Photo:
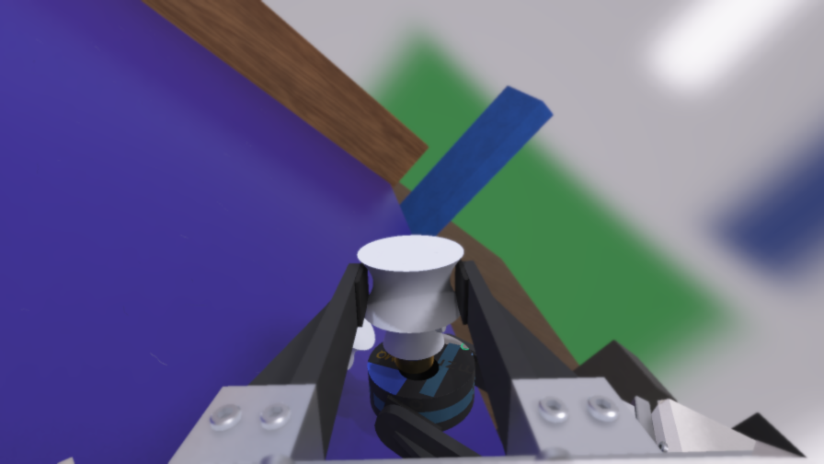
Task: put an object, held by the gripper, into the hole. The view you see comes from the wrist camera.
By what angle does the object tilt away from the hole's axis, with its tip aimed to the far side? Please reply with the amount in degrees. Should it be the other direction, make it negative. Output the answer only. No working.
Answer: 0

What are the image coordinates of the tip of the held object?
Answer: [414, 361]

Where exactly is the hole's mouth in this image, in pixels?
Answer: [418, 366]

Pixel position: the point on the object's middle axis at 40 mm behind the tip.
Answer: [411, 269]

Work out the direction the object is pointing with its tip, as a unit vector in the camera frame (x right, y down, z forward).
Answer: [0.03, 0.96, 0.28]

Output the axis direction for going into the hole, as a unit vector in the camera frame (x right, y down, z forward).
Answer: [0.03, 0.96, 0.28]

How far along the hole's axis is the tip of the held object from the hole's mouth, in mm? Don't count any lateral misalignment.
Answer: 2 mm

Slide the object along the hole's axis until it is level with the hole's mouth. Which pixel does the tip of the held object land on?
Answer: [414, 367]
